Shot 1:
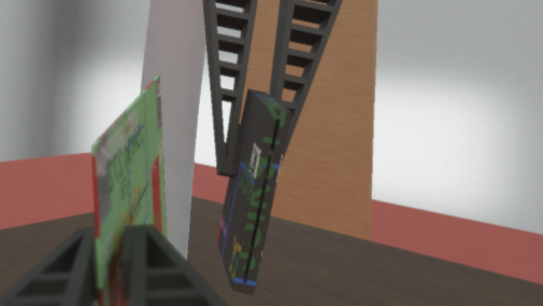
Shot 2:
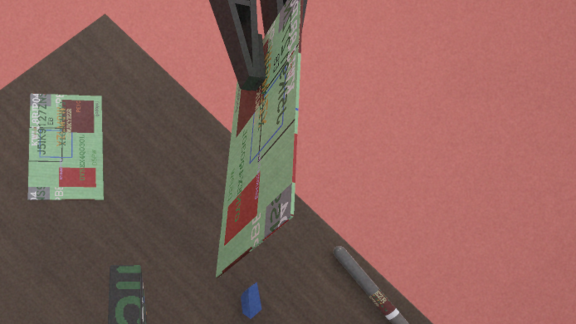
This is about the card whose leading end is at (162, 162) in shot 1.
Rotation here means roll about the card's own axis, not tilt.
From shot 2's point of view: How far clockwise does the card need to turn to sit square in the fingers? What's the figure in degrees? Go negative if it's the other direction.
0

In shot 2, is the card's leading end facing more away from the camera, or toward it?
toward
